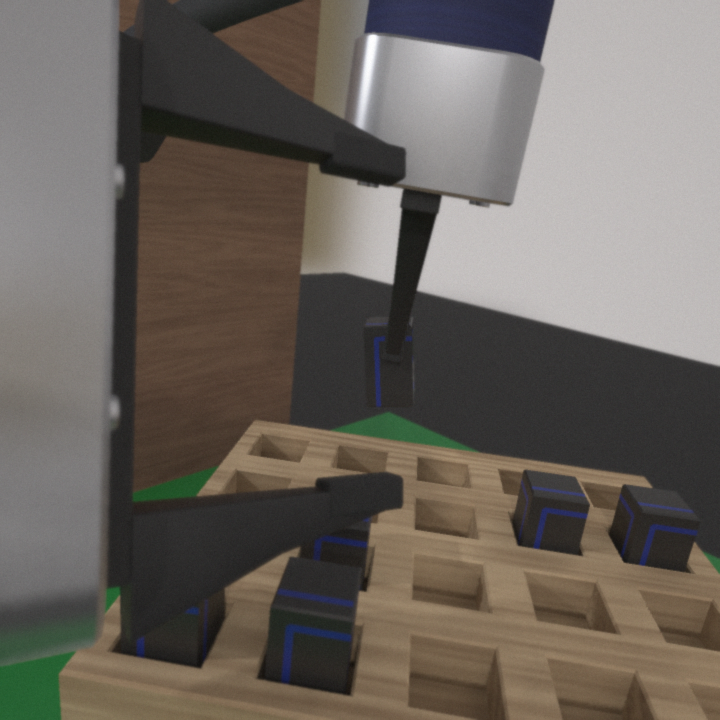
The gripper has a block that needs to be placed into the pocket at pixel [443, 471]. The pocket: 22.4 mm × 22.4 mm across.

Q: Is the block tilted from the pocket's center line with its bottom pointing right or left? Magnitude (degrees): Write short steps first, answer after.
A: Bottom at [391, 399]
10 mm back along its center line: [390, 377]
If it were straight, that would be at [394, 377]
The difference has a component of 3.6 px left
At about 2.38 px/mm, that's 3.6 / 2.38 = 1.5 mm
Its tail end leans asin(1.5 / 10) = 9° that way, so its bottom points right
=> 9 deg right

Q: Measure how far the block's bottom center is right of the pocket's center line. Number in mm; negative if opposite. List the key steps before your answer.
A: Bottom at [391, 399], pocket at [443, 471]
Gap along the axis ≈ 27.4 mm
Pushed straight in, it lands at [383, 457]
Its miss has a component of 61.1 px left
Scale that way ≈ 2.32 px/mm
Offset = 61.1 / 2.32 = 26.3 mm
=> -26.3

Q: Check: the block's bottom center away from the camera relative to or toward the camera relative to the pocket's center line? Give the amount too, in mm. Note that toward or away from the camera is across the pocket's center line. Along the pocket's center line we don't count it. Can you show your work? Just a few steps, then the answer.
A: Bottom at [391, 399], pocket at [443, 471]
Gap along the axis ≈ 27.4 mm
Pushed straight in, it lands at [383, 457]
Its miss has a component of 3.5 px away from the camera
Scale that way ≈ 1.04 px/mm
Offset = 3.5 / 1.04 = 3.4 mm
=> 3.4 mm away
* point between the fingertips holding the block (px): [393, 350]
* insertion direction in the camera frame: [-0.11, 0.95, 0.29]
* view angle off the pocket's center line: 63 deg
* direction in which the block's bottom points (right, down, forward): [0.04, 0.96, 0.27]
